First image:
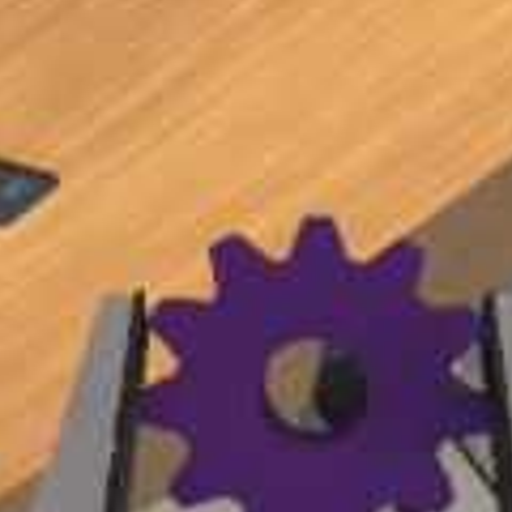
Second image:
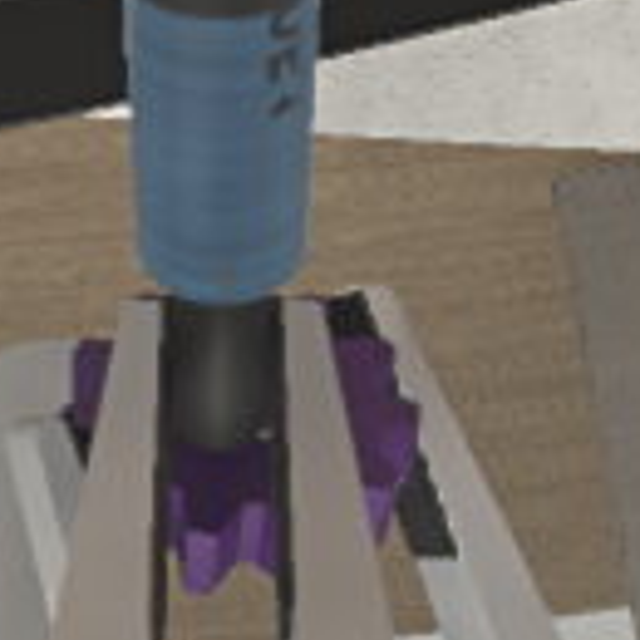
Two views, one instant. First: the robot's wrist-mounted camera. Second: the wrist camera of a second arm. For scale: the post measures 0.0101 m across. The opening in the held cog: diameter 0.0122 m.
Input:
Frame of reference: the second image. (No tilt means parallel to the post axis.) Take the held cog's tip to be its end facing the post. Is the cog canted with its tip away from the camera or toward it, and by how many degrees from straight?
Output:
Tip away from the camera, 3.0°
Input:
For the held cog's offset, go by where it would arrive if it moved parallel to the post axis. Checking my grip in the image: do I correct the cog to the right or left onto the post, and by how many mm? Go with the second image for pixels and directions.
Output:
Left, 2.2 mm
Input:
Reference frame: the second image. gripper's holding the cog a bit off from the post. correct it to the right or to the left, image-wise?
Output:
to the left
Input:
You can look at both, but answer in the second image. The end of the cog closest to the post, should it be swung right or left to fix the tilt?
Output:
It should be swung left.
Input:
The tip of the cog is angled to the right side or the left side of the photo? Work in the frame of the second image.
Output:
It is angled to the right side.
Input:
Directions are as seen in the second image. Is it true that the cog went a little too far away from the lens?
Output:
Yes
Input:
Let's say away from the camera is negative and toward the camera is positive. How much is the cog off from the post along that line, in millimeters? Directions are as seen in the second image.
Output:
-4.0 mm
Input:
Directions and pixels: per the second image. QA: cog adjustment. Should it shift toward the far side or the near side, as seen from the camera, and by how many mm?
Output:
Near side, 4.0 mm
